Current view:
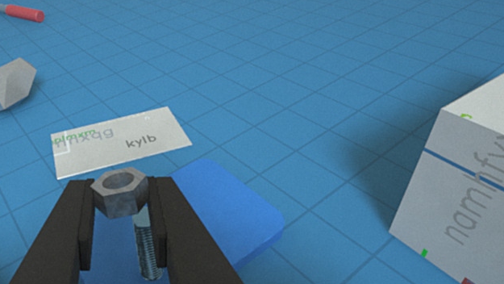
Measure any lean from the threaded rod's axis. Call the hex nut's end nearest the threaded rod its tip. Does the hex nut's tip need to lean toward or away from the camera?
It needs to lean away from the camera.
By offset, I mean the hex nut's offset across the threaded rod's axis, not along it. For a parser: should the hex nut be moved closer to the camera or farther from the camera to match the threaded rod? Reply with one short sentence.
It should be moved farther from the camera.
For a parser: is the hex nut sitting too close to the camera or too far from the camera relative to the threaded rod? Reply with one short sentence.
It is too close to the camera.
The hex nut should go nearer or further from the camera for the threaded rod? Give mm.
Further, 5.3 mm.
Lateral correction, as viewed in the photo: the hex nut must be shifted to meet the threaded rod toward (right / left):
Right
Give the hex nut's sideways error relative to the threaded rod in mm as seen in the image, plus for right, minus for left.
-5.5 mm
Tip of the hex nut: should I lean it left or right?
Left.
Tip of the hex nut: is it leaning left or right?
Right.
